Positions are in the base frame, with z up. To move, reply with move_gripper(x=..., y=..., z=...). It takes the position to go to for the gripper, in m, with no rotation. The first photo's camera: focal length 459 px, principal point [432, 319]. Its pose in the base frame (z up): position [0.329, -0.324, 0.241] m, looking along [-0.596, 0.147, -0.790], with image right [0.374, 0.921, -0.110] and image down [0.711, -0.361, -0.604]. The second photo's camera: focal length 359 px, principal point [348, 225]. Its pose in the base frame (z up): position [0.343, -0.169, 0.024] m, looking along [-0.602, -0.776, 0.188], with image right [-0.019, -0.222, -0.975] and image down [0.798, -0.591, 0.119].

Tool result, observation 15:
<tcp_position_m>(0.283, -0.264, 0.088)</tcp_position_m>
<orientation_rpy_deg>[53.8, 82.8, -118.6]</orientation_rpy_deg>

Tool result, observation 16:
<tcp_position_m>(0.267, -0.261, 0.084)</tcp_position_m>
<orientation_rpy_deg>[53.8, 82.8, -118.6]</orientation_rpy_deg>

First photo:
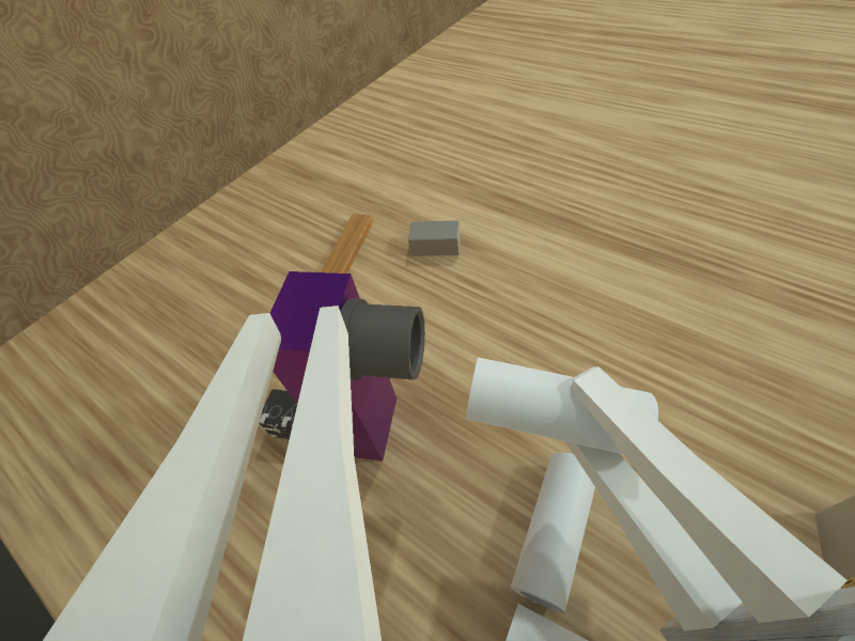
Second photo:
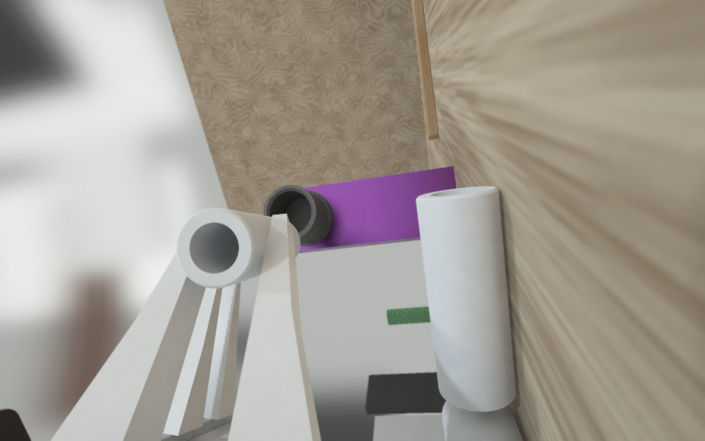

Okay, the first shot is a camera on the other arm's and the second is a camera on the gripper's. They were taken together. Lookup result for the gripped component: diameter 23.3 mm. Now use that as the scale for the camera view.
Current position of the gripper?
(0.267, -0.261, 0.084)
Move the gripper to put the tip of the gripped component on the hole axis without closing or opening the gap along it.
move_gripper(x=0.252, y=-0.252, z=0.085)
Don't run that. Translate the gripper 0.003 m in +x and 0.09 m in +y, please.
move_gripper(x=0.270, y=-0.171, z=0.084)
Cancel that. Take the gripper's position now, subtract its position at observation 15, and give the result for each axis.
(-0.016, 0.003, -0.004)
